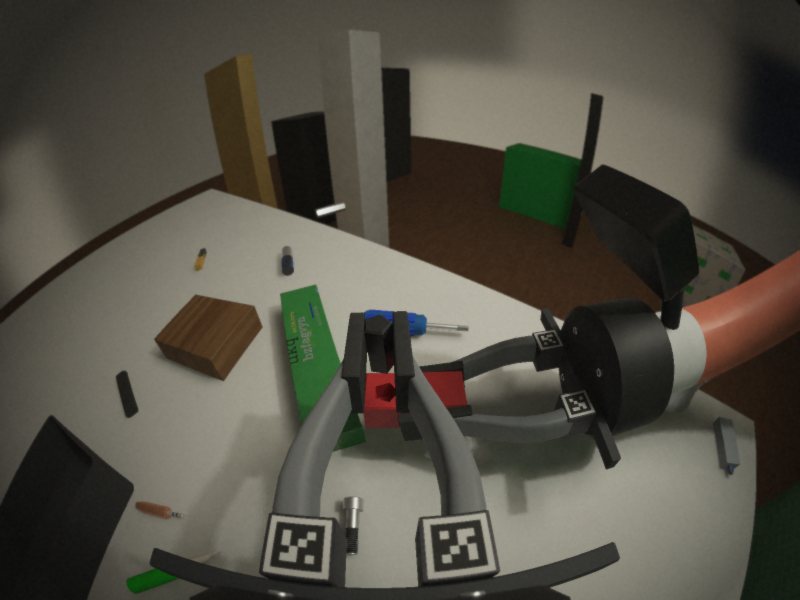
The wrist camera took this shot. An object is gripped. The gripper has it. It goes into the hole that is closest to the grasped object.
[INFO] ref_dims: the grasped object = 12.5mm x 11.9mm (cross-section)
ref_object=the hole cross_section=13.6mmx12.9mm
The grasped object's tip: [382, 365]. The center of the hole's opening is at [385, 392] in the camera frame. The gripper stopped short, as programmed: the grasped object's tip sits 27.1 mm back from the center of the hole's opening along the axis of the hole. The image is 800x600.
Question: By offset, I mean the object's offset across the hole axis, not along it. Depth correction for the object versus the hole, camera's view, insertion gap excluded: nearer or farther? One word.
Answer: farther
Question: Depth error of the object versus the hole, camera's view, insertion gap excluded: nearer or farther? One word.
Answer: nearer
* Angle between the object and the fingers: 81.0°
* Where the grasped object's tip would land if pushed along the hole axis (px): [385, 399]
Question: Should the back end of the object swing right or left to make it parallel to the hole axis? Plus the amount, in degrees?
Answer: Right, 1.9°
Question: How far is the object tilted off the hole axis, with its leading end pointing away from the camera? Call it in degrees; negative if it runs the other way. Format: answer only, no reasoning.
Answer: +5.0
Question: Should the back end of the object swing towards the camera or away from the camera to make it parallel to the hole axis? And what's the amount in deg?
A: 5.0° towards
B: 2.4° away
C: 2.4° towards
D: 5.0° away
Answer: D
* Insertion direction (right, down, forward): [0.04, 0.80, 0.60]
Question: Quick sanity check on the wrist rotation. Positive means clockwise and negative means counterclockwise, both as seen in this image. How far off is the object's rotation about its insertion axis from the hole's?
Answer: -5.5°
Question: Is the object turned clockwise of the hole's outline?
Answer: No.
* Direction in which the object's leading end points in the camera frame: [0.06, 0.74, 0.67]
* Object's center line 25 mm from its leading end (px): [377, 328]
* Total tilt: 5.3°
